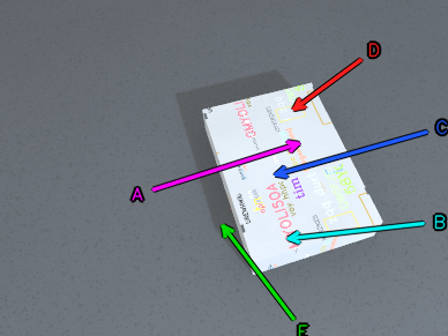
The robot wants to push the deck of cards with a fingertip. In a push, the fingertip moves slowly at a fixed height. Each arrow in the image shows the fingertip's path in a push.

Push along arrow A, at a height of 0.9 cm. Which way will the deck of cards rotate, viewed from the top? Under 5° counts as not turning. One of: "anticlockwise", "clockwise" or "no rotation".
clockwise
